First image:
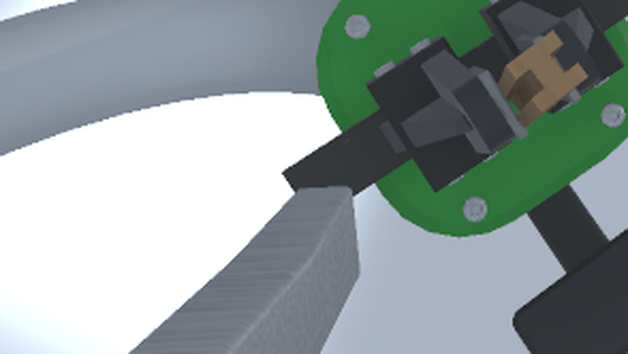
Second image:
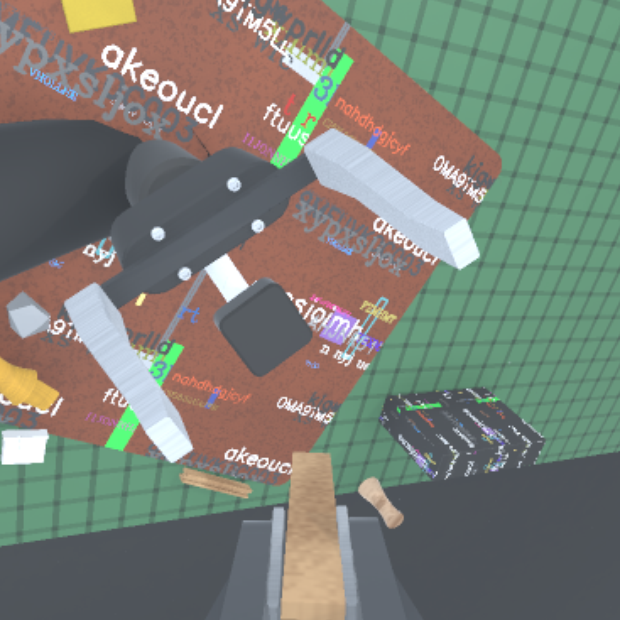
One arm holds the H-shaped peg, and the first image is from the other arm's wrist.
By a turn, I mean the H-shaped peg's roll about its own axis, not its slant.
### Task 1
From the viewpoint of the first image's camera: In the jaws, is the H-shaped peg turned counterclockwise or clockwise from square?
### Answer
counterclockwise
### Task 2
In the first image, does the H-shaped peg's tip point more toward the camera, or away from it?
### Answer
toward
